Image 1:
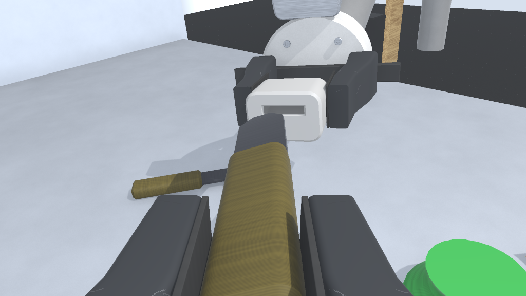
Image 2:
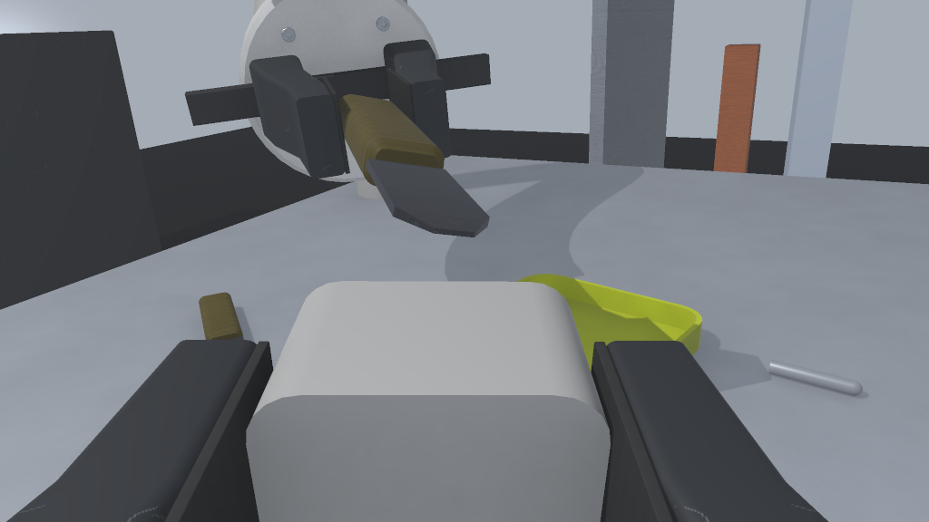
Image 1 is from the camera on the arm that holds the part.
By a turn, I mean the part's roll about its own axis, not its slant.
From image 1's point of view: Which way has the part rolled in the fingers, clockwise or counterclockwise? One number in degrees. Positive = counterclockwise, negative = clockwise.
17.3
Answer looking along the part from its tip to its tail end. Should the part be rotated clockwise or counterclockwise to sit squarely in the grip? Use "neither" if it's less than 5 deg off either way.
Counterclockwise
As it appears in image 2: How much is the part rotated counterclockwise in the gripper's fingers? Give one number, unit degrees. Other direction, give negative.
-17.3
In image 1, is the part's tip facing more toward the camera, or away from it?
Away
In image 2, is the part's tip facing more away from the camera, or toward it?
Toward
